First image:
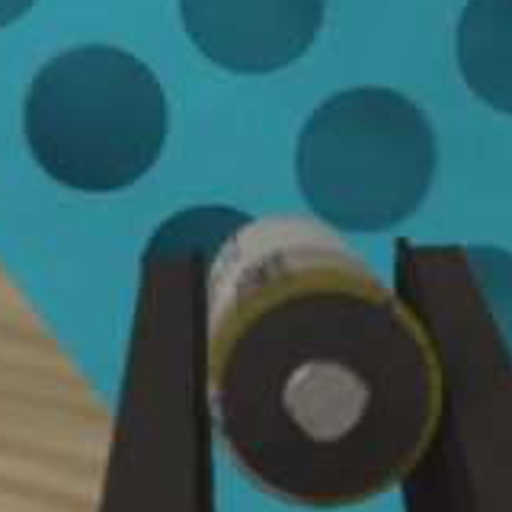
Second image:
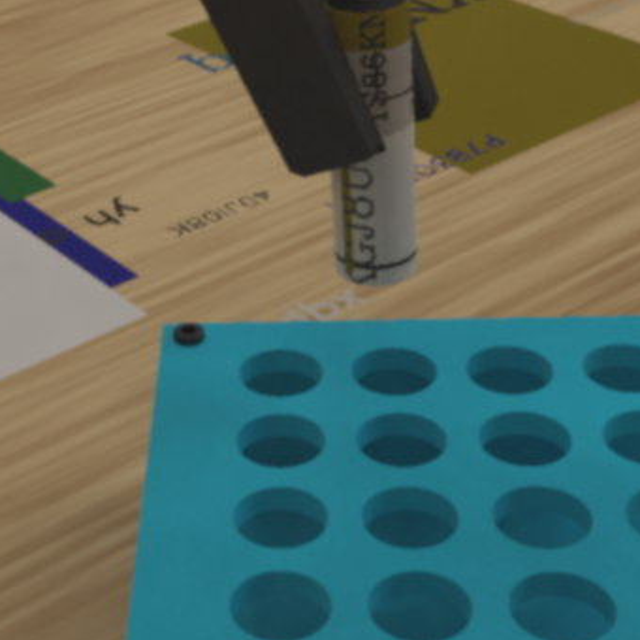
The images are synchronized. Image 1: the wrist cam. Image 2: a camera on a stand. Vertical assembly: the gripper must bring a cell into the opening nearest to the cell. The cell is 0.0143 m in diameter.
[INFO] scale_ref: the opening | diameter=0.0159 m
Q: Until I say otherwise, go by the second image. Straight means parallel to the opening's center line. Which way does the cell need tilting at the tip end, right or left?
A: Left
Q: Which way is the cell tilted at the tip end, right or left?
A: Right
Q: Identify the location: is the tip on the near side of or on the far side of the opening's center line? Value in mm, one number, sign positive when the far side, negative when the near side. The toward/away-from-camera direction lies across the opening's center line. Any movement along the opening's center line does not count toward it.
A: -6
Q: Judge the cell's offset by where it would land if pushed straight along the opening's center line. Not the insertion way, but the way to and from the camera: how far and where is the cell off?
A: 6 mm too close to the camera
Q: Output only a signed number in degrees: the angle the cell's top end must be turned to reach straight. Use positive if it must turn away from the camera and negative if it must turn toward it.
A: -2
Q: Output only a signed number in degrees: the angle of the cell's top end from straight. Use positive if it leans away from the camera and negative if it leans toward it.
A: 2
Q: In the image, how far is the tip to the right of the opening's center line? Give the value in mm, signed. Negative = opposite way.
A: -3
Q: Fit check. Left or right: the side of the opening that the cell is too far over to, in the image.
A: Left
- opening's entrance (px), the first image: [210, 276]
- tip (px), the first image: [284, 292]
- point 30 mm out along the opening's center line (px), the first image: [214, 300]
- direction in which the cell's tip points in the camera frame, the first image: [0.02, -0.24, 0.97]
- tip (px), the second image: [376, 267]
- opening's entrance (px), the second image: [394, 371]
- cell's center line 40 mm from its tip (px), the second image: [368, 55]
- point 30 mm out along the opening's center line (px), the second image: [394, 231]
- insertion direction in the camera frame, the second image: [0.09, 0.88, 0.48]
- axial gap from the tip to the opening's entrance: 26 mm
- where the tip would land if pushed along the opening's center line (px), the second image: [376, 388]
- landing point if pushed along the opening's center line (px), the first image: [269, 273]
